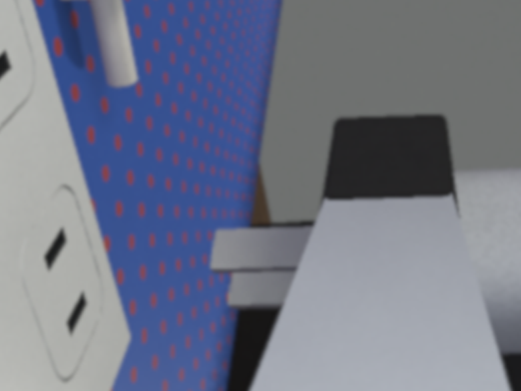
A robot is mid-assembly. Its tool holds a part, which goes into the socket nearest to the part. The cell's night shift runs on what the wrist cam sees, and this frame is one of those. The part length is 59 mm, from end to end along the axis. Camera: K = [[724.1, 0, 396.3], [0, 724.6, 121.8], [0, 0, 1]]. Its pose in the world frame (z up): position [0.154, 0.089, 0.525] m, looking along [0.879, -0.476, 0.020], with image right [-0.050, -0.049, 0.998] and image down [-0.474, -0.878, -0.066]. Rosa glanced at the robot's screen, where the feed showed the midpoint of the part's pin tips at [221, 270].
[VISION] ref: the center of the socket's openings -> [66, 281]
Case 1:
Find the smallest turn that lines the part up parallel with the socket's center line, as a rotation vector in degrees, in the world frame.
[-2, 2, 0]
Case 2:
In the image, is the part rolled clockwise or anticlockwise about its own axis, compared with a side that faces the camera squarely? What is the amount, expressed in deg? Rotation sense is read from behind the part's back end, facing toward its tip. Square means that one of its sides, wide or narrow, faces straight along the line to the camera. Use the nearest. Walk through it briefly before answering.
Across its tip, its midline runs from [219, 289] to [224, 251]
Square to the camera, that would run from [221, 291] to [222, 249]
So it's rolled about 26° clockwise
So: 26 degrees clockwise
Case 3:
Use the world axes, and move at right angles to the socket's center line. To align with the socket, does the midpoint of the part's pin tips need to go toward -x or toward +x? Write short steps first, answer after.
Move toward the bottom of the picture ≈ 0.0 mm, along [-0.63, -0.78, 0.00]
Move away from the viewer ≈ 2.5 mm, along [0.78, -0.63, 0.00]
x: 0.0 × -0.63 + 2.5 × 0.78 = 2.0 mm
So: +x
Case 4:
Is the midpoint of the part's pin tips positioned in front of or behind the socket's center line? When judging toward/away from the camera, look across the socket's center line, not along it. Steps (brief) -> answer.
Tip at [221, 270], socket at [66, 281]
Gap along the axis ≈ 24.6 mm
Pushed straight in, it lands at [59, 282]
Its miss has a component of 7.3 px toward the viewer
Scale that way ≈ 2.9 px/mm
Offset = 7.3 / 2.9 = 2.5 mm
So: in front
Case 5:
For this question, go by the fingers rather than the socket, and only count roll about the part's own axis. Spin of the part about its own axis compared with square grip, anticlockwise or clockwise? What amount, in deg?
25 degrees anticlockwise
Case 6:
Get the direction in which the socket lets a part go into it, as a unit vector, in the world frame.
[0.00, 0.00, -1.00]
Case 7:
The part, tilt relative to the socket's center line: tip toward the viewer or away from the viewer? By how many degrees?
0 degrees
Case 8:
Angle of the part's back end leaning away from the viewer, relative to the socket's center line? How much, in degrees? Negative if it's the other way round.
0
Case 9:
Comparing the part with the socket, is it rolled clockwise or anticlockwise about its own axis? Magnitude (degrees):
25 degrees anticlockwise
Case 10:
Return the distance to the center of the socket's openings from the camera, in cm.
12.6 cm
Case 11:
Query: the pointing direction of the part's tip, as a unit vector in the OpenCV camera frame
[-1.00, 0.03, -0.01]
